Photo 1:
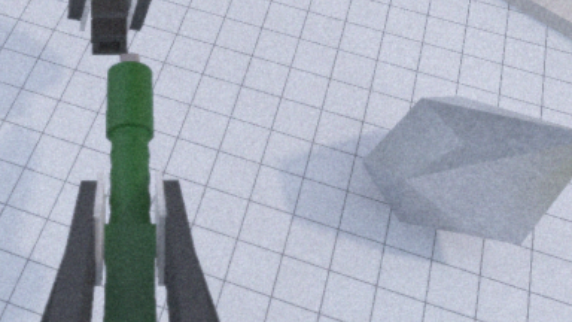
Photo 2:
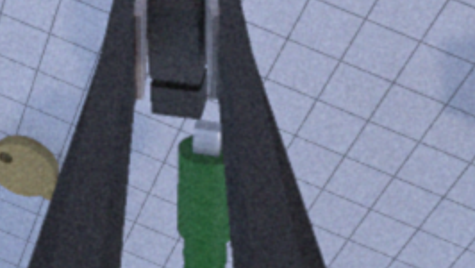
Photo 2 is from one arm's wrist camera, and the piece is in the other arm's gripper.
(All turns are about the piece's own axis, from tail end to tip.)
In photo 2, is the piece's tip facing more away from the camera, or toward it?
toward
